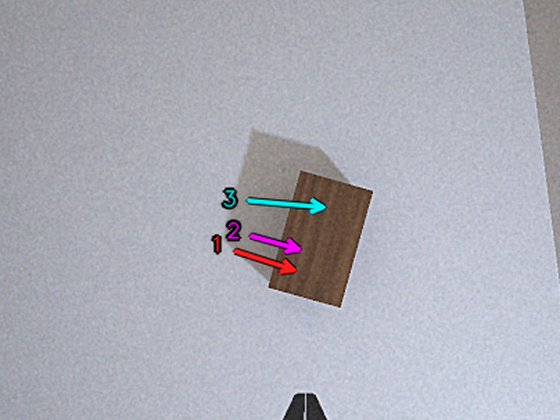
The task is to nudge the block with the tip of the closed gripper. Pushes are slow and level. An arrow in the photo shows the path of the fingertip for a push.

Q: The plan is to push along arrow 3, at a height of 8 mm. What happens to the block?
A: It slides, and turns clockwise by about 30° (seen from above).
